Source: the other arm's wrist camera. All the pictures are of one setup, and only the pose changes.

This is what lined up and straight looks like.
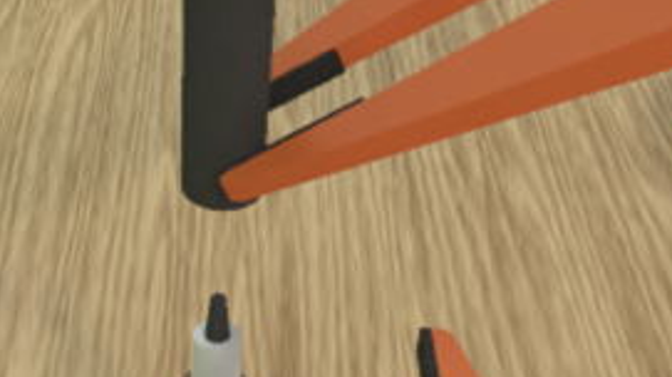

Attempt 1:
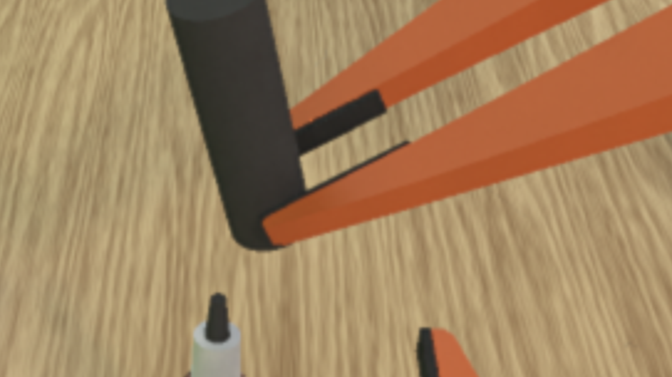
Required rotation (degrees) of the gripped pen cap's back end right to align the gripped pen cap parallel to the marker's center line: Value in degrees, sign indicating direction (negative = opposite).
14
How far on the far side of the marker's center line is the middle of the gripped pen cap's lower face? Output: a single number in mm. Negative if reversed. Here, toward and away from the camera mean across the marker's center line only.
-5.1
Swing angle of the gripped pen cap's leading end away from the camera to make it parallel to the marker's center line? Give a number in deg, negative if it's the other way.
-6
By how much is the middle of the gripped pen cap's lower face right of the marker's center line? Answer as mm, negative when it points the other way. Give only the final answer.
8.7
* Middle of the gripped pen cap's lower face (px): [271, 223]

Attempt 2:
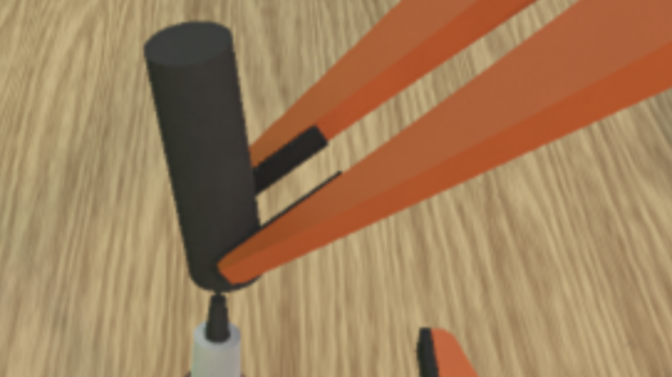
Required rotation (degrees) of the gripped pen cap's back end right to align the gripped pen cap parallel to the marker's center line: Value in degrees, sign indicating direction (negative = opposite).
10
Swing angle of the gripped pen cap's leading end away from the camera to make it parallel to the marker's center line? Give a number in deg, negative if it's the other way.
1
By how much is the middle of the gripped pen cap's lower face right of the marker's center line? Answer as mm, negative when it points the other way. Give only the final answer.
1.5
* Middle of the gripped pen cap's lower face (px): [227, 268]

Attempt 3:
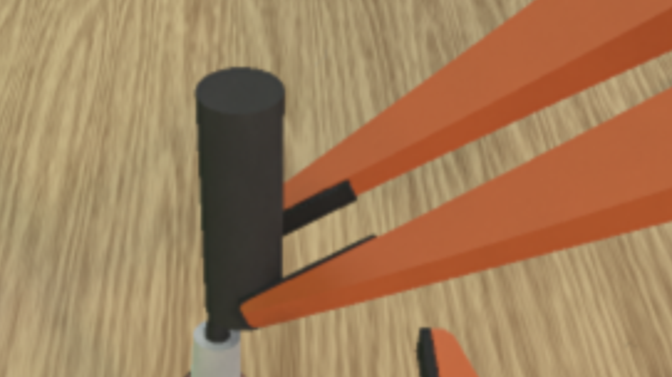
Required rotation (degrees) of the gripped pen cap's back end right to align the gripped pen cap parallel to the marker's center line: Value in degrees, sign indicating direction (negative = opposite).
3
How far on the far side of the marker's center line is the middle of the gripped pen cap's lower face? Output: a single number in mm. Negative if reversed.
-2.6
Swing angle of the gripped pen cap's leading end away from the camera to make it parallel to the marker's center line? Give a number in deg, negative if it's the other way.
0
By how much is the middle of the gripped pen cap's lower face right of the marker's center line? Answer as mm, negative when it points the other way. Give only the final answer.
4.7
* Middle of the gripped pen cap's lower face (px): [243, 306]

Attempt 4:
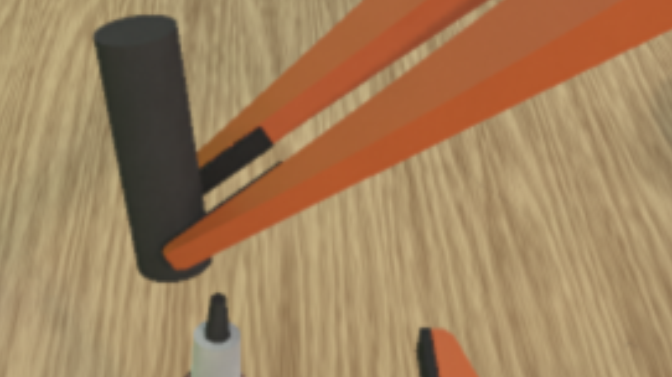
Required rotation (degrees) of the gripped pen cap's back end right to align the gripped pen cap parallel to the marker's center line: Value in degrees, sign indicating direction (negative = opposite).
9
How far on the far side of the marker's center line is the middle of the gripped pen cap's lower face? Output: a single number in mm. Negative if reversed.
5.9
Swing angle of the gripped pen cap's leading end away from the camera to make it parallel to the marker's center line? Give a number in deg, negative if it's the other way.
8
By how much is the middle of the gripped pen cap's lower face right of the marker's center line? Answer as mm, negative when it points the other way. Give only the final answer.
-8.3
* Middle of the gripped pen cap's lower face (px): [175, 263]

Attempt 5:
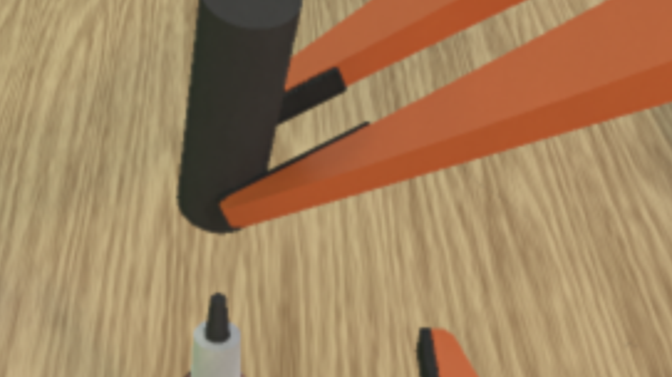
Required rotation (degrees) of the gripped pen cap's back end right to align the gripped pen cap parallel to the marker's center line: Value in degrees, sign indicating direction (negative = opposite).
-5
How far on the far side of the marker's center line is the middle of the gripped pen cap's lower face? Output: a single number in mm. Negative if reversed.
-4.3
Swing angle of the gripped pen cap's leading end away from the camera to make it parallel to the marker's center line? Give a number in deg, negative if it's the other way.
-15
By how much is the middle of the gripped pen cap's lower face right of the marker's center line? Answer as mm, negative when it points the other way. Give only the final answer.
-0.6
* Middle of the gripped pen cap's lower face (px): [218, 201]

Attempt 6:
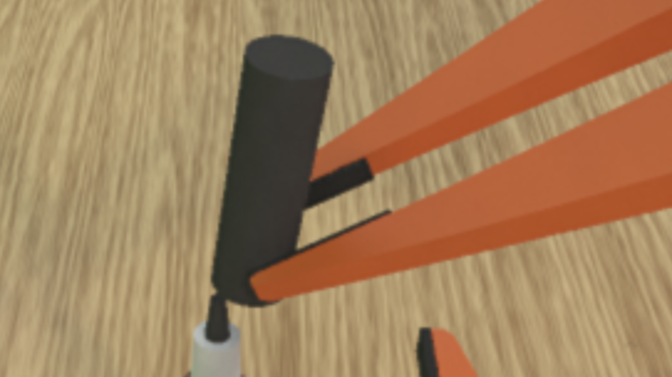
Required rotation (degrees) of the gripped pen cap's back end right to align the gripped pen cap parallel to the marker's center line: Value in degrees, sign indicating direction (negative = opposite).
-5
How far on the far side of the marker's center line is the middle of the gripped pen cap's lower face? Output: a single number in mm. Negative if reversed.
-2.3
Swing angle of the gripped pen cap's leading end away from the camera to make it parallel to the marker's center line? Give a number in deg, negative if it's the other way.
2
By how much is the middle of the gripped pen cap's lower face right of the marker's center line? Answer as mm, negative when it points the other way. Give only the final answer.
5.6
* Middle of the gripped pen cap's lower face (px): [249, 283]
